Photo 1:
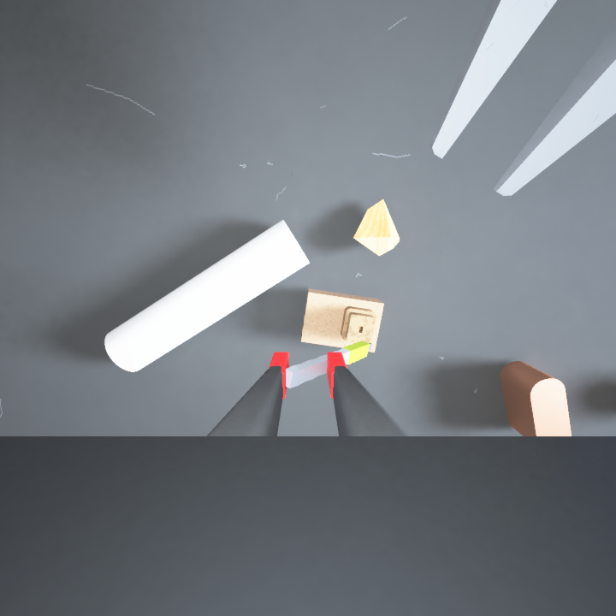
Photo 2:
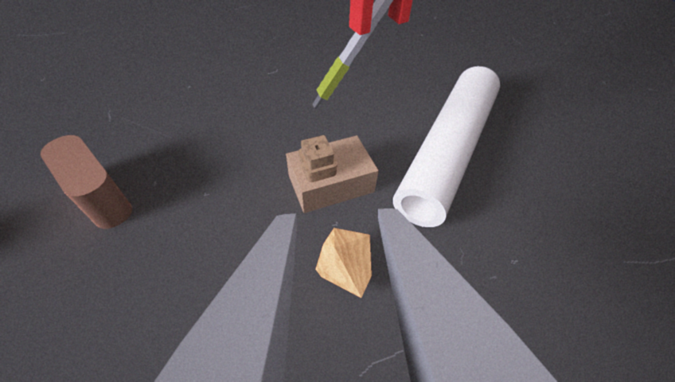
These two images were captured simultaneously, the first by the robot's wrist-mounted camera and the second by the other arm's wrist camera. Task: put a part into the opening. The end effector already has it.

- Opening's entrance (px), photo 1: [361, 329]
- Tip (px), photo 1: [370, 346]
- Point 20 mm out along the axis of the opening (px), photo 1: [367, 338]
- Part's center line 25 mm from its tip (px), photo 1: [346, 355]
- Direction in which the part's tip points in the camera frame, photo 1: [0.57, -0.06, 0.82]
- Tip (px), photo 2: [314, 106]
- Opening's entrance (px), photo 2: [317, 147]
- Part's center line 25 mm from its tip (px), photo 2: [342, 64]
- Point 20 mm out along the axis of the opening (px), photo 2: [316, 120]
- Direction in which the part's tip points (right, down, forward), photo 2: [-0.55, 0.66, 0.52]
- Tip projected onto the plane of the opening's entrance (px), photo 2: [315, 145]
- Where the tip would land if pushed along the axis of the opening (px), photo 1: [361, 332]
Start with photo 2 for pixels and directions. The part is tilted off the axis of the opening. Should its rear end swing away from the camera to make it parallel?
No
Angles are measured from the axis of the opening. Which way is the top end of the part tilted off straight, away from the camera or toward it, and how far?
Away from the camera, 12 degrees
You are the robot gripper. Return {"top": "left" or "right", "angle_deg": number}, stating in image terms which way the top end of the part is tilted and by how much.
{"top": "right", "angle_deg": 33}
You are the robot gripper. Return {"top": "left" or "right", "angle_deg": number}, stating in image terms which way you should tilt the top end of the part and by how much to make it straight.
{"top": "left", "angle_deg": 33}
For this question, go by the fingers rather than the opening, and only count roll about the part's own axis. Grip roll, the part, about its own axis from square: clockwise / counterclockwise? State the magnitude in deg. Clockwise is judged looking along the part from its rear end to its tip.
Hard to tell from this view: probably between 20° clockwise and 20° counterclockwise. A closer look or another angle would help.
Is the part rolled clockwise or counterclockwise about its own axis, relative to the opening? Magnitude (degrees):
Can't tell exactly from this view: somewhere between 39° clockwise and 1° counterclockwise. A closer look or another angle would help.
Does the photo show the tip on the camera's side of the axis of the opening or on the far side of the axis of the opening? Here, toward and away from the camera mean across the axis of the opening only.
Far side
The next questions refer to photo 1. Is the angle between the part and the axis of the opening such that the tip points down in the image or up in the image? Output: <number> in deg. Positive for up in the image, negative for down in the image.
-5
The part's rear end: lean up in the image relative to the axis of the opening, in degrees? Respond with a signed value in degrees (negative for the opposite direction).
5
